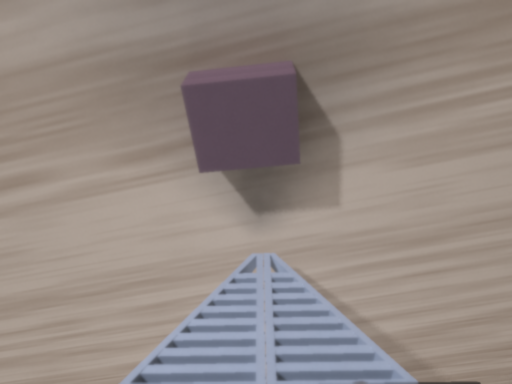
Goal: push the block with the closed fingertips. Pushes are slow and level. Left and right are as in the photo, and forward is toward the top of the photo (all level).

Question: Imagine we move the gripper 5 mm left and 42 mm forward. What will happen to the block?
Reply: It slides along with almost no turn.
